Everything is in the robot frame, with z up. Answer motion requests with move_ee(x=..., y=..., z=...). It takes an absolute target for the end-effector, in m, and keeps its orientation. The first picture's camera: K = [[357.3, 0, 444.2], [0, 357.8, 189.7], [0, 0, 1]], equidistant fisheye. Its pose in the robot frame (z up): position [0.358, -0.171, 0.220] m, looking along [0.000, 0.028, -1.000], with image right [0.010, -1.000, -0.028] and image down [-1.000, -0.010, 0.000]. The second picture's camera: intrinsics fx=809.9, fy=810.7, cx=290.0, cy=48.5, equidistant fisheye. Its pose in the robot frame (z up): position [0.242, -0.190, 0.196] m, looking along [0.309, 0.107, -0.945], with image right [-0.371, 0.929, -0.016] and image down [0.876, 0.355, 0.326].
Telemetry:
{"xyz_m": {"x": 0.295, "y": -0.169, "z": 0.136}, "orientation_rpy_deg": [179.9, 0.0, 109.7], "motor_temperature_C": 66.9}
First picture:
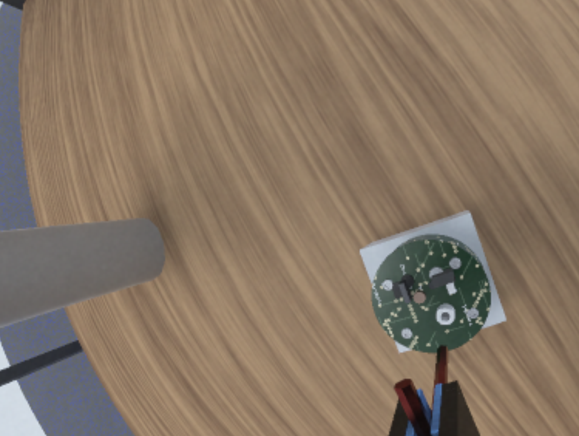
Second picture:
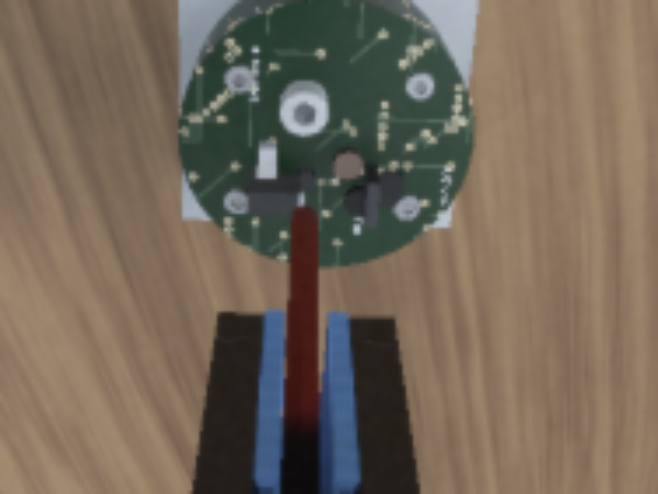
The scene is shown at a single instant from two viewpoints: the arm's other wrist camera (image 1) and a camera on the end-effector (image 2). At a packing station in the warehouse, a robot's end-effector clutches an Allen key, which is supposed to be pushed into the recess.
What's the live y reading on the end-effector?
-0.169
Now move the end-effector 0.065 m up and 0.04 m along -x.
move_ee(x=0.255, y=-0.169, z=0.201)
